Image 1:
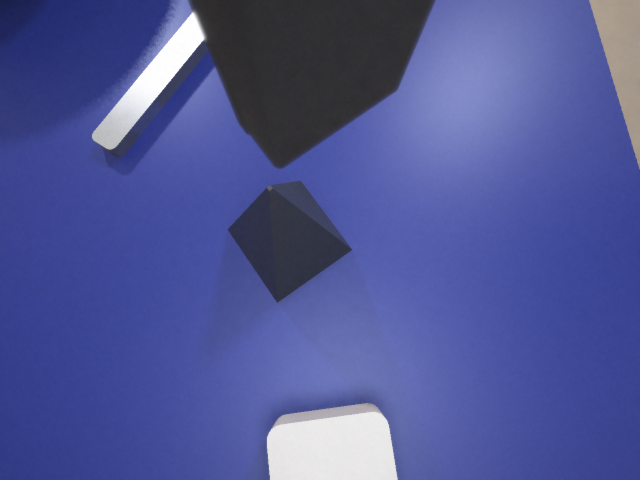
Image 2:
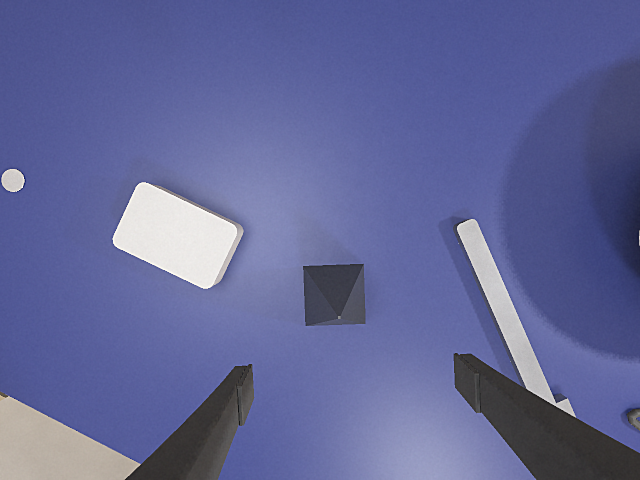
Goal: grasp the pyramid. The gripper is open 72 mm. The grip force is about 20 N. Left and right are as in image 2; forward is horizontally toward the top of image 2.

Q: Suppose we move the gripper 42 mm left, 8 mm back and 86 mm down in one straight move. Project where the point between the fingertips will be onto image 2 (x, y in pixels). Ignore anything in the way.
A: (268, 333)

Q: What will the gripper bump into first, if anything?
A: Nothing

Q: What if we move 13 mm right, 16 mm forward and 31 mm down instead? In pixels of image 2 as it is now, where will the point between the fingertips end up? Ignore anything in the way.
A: (377, 312)

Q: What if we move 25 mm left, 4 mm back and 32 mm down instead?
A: (289, 356)

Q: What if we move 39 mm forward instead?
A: (353, 266)

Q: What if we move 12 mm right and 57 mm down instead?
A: (368, 332)
